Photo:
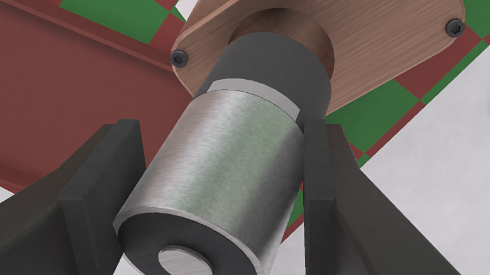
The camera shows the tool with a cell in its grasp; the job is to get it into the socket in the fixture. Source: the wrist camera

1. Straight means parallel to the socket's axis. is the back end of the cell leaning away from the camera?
yes
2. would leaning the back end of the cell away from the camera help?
no
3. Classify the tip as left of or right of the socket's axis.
Left
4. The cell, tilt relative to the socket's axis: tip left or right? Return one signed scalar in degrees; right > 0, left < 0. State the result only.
14
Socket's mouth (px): (280, 62)
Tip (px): (274, 84)
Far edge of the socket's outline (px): (276, 111)
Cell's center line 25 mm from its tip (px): (245, 143)
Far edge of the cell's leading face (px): (274, 127)
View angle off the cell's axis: 40°
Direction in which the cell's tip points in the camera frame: [0.26, -0.70, 0.67]
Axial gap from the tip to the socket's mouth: 18.5 mm
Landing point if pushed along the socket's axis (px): (276, 59)
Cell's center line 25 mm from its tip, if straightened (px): (270, 127)
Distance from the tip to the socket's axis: 1.6 mm
